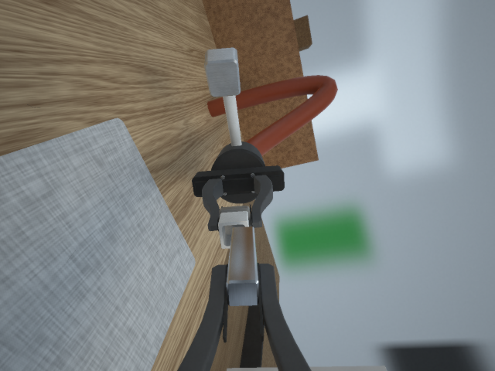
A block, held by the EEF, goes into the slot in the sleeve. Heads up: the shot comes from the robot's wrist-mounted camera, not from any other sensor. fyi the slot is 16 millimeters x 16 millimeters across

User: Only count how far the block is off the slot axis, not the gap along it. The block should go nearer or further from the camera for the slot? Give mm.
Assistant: Further, 5.8 mm.
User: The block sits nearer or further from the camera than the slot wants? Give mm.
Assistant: Nearer, 5.8 mm.
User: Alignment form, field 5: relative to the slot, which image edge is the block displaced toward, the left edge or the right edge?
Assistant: Right edge
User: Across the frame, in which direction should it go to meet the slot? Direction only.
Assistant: left
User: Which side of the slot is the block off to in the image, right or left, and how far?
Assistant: Right, 6.0 mm
